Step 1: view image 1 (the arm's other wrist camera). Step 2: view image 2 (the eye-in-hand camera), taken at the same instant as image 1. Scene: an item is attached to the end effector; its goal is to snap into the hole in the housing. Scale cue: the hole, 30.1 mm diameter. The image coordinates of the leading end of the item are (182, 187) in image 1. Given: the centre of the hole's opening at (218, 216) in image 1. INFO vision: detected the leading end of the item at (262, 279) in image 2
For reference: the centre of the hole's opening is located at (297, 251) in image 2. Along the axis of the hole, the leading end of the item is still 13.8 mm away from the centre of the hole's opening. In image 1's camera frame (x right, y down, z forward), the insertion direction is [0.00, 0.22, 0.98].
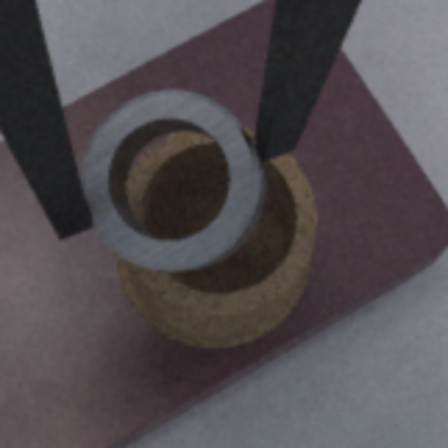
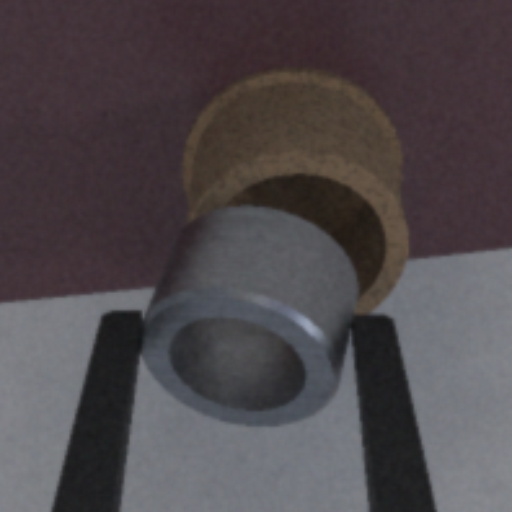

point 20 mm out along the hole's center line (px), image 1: (223, 185)
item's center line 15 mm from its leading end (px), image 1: (171, 180)
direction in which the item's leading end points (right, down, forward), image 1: [0.13, -0.01, 0.99]
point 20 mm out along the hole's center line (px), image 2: (301, 325)
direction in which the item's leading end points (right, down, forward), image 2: [0.23, -0.66, 0.72]
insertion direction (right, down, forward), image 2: [0.02, -0.55, 0.84]
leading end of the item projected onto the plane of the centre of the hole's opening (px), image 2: (262, 230)
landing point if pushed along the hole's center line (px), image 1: (181, 208)
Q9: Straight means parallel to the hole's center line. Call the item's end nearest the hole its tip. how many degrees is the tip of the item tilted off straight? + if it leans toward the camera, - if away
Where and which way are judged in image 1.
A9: -13.7°
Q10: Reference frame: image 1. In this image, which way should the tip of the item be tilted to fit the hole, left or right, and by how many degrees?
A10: Left, 6.6 degrees
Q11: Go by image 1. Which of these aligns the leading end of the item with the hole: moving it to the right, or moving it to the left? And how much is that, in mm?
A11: right, 7.1 mm
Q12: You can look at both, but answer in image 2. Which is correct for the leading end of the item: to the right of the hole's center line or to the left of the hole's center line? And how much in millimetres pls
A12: left, 5.7 mm
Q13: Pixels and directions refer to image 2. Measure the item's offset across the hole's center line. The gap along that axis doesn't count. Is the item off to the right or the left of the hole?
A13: It's off to the left.
